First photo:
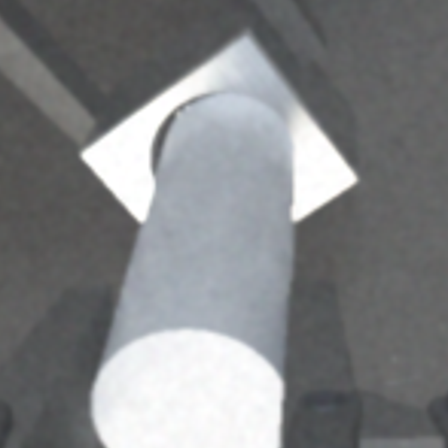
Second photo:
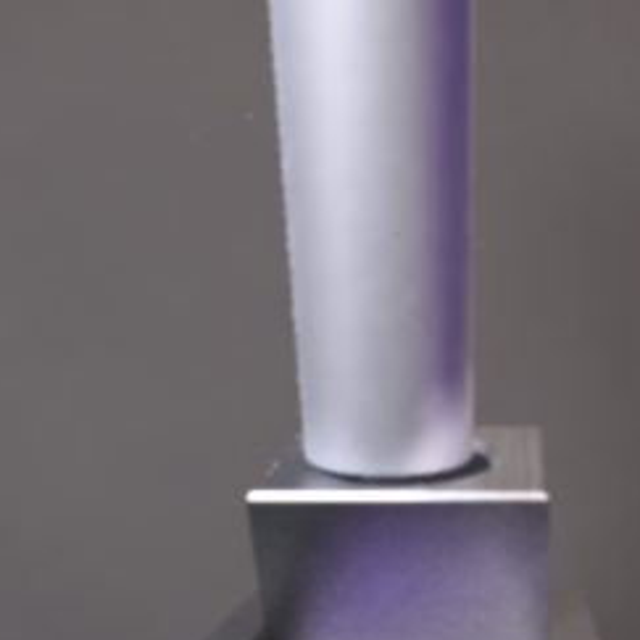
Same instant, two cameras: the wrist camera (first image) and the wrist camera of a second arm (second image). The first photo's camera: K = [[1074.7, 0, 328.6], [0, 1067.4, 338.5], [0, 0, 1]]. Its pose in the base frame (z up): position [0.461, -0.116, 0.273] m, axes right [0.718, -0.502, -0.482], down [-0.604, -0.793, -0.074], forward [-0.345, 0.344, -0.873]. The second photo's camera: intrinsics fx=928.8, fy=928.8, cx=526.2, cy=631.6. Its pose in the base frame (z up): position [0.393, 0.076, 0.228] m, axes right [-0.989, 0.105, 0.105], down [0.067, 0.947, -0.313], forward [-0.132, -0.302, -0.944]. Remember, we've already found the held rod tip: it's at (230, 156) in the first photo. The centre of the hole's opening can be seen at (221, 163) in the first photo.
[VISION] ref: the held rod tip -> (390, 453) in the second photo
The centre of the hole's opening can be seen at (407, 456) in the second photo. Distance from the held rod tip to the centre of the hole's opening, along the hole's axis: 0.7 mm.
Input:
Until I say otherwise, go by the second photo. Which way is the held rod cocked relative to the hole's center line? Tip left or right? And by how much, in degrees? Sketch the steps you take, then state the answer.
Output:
Tip at (390, 453)
50 mm back along its center line: (375, 98)
If it were straight, that would be at (366, 97)
The difference has a component of 9.7 px right
At about 7.3 px/mm, that's 9.7 / 7.3 = 1.3 mm
Its tail end leans asin(1.3 / 50) = 1° that way, so its tip points left
Answer: 1° left

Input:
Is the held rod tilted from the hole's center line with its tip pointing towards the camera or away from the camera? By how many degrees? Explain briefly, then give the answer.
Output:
If it were straight, the held rod would be seen about 74° from end-on
It's seen about 76° from end-on
Its tail end leans 76 - 74 = 2° away from the camera, so its tip points towards the camera
Answer: 2° towards

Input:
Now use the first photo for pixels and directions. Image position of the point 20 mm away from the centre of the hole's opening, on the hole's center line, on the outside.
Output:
(213, 202)

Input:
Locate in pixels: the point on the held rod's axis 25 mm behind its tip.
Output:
(222, 209)

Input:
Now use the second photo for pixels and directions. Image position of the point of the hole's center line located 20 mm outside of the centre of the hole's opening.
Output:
(400, 329)

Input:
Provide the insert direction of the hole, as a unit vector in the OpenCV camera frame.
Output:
[0.00, 0.89, 0.45]

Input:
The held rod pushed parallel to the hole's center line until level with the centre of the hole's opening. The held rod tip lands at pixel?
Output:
(390, 457)

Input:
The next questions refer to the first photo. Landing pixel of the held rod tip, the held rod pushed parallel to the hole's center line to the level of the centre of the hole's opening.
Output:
(230, 155)
